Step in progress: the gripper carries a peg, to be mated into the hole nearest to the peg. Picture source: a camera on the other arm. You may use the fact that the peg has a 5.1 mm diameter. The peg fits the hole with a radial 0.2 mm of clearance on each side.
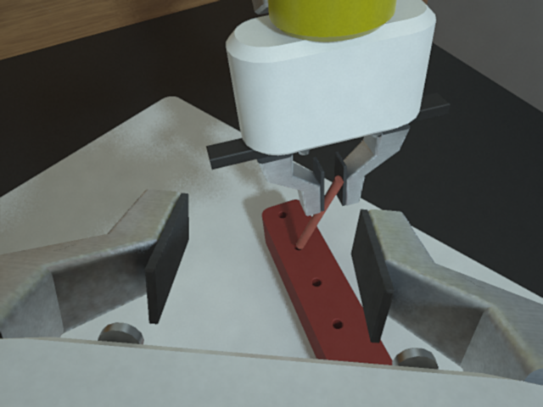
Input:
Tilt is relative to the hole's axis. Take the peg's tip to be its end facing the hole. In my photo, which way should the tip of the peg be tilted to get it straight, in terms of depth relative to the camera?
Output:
Toward the camera
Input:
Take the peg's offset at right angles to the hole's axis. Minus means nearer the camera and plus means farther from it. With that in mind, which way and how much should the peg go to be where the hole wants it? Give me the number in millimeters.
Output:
+3.2 mm
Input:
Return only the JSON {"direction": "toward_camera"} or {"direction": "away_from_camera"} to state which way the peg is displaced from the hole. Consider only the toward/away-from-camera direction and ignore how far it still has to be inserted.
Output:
{"direction": "toward_camera"}
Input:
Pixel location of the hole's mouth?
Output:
[298, 246]
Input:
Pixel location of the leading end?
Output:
[299, 245]
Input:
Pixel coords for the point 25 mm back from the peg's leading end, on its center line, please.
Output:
[313, 222]
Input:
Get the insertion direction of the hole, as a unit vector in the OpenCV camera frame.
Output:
[0.07, 0.66, 0.75]
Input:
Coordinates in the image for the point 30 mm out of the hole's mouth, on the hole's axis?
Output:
[297, 216]
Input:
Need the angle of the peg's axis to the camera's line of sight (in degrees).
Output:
38
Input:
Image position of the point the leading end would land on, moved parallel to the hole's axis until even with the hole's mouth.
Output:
[300, 250]
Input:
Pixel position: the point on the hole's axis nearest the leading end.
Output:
[298, 241]
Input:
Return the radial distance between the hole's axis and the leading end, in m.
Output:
0.0033
